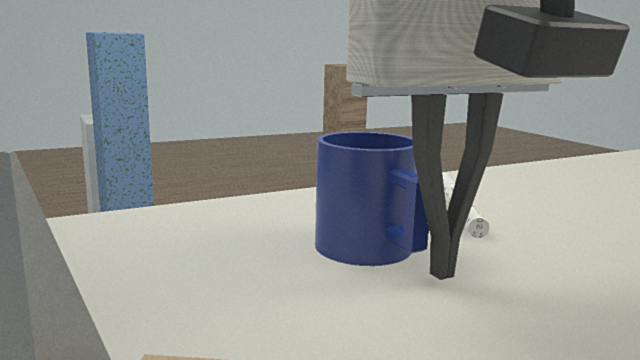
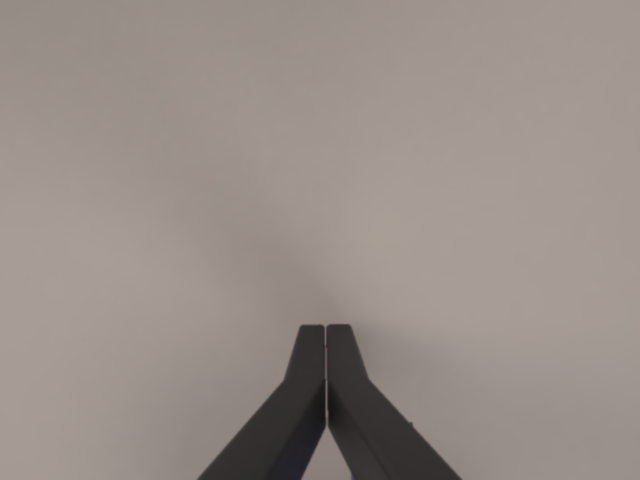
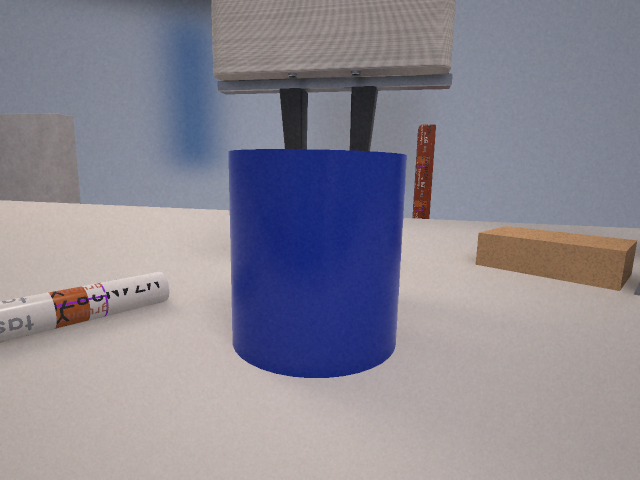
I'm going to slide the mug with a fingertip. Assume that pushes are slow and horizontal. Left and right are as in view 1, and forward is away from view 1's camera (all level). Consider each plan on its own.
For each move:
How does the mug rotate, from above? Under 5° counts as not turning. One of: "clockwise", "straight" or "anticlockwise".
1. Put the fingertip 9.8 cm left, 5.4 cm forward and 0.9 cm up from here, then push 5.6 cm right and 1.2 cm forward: clockwise
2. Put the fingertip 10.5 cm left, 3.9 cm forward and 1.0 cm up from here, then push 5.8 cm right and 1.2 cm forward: straight
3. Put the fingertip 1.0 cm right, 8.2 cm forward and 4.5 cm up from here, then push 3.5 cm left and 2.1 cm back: straight
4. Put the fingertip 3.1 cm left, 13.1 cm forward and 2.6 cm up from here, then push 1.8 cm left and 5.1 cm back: anticlockwise
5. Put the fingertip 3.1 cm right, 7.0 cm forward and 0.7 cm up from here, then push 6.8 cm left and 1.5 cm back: straight
